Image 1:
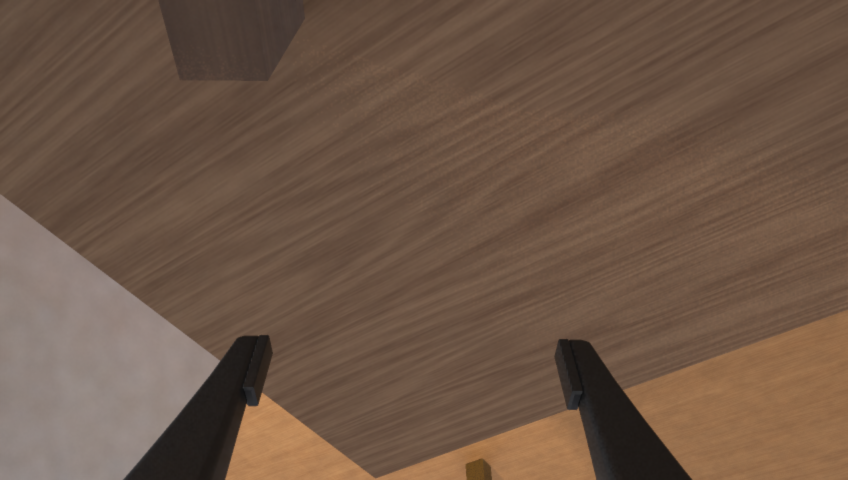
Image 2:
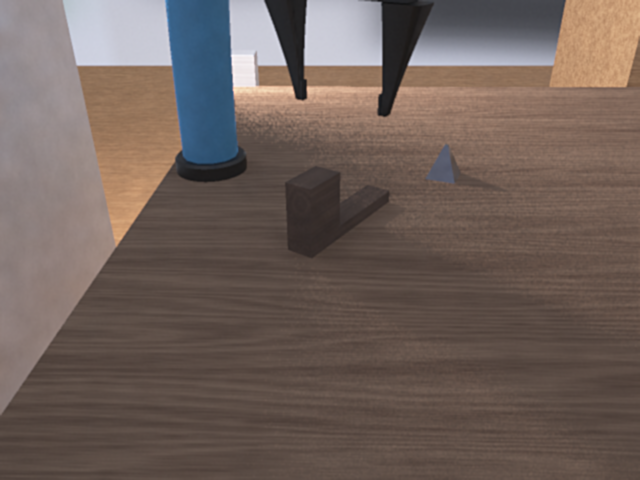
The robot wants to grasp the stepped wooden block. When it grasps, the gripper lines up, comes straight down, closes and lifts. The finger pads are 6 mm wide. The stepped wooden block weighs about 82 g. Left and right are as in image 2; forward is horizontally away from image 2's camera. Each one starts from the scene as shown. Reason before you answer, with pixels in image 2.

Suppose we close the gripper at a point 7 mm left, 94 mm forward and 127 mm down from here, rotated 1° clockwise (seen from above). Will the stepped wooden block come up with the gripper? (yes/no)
Open fingertips: (303, 198) and (356, 215)
Their height above the table: 33 mm
Way in: clear.
The fingers overlap it by 38 mm from their tips.
Width at the pads: 28 mm
Once gripped, the pads press on it head-on.
Weight: about 82 g
Center of mass: (326, 211), 1 mm horizontally from the middle of where it's gripped
The pads can hold that.
Answer: yes

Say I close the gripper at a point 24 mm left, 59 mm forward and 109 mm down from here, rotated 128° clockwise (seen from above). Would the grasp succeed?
Open fingertips: (276, 211) and (344, 201)
Their height above the table: 51 mm
Way in: clear.
The fingers overlap it by 20 mm from their tips.
They meet a corner or a slope.
That's too steep for friction to hold.
Answer: No.
